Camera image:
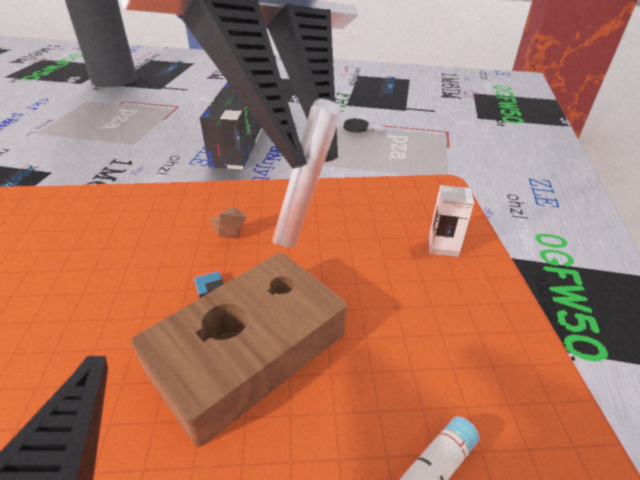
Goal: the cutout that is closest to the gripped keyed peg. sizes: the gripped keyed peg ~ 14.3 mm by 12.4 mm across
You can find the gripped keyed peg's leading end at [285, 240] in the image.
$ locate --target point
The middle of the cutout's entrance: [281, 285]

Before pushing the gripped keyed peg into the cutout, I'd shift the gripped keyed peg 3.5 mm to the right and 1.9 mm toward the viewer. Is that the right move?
No. That move goes the wrong way. Swing the gripped keyed peg's top 16.2 degrees to the left, pivoting on its tip. Move the gripped keyed peg 3.5 mm to the left and 1.9 mm toward the viewer. Then push it straight in.

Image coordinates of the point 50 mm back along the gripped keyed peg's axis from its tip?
[311, 158]

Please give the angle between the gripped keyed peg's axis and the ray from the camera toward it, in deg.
51.5 degrees

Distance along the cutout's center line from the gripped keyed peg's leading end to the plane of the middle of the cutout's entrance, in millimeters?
31.7 mm

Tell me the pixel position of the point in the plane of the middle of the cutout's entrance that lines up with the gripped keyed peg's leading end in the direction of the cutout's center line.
[287, 282]

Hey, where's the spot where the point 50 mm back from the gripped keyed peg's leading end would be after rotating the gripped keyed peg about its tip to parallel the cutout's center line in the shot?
[280, 156]
